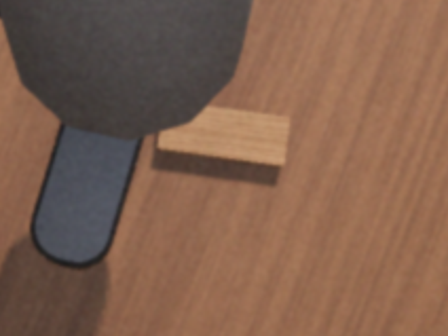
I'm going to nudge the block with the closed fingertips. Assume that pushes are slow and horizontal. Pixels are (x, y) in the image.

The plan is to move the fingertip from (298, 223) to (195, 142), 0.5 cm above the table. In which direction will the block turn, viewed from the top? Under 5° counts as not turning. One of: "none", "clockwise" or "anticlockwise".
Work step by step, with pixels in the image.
In the image, it goes mostly left.
The center of mass is at (222, 134).
The push's line passes below the center of mass.
Pushing left, below the center of mass, turns it clockwise.
Answer: clockwise
